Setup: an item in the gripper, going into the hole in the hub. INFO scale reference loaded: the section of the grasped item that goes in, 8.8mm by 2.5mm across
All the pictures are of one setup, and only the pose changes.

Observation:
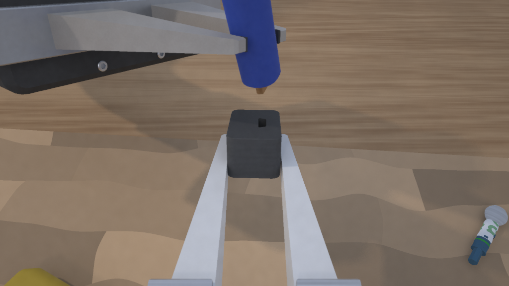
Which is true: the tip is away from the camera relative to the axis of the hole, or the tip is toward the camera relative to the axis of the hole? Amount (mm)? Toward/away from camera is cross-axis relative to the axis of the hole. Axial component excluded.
Away, 4.7 mm
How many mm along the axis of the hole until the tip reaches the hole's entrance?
13.0 mm

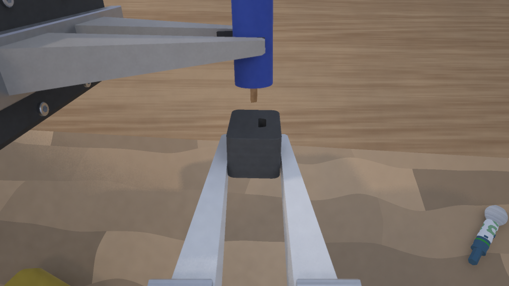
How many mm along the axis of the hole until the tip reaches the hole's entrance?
10.0 mm

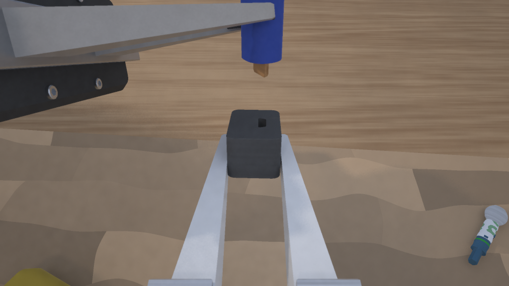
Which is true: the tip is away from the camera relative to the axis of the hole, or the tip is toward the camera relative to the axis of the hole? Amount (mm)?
Away, 6.4 mm
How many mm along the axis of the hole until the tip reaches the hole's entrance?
18.5 mm

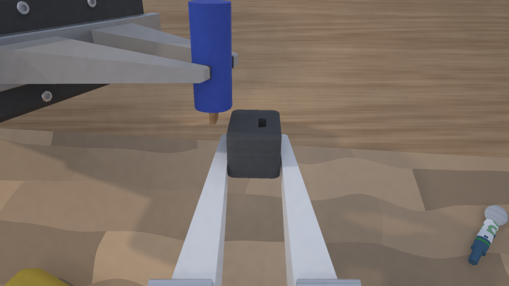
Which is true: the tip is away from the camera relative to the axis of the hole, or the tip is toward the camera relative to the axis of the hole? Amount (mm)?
Away, 1.0 mm
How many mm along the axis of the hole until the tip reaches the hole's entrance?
0.5 mm

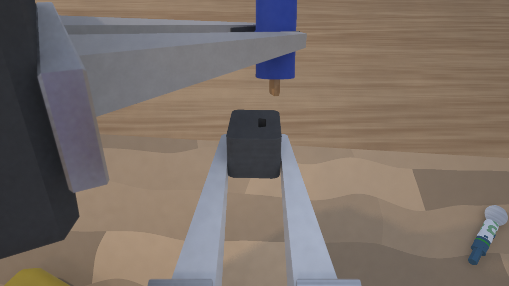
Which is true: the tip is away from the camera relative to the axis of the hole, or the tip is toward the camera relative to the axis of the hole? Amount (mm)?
Away, 0.5 mm
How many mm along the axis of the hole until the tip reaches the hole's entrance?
12.0 mm

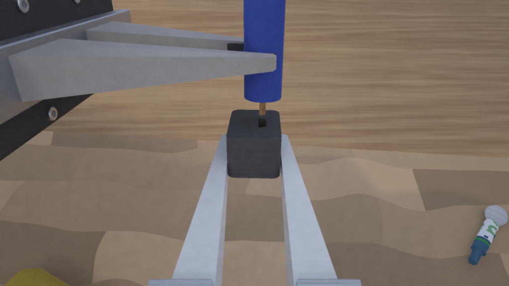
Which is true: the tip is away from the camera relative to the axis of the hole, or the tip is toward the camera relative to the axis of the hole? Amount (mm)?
0.0 mm
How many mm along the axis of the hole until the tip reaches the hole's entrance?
4.8 mm

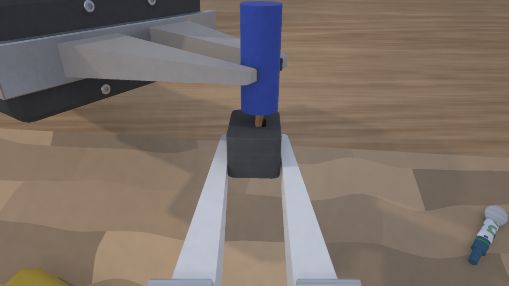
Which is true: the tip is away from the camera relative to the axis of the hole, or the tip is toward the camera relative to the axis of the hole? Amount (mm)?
Toward, 1.0 mm
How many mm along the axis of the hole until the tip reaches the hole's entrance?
0.2 mm

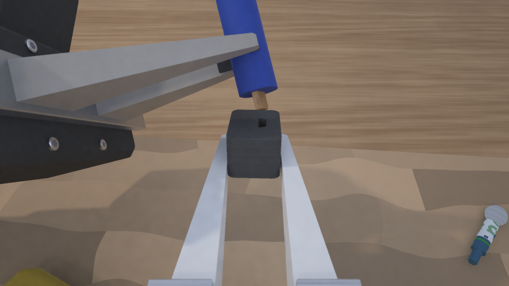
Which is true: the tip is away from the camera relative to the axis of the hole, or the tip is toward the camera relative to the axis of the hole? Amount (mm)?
Toward, 4.1 mm
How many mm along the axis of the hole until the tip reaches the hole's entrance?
7.4 mm
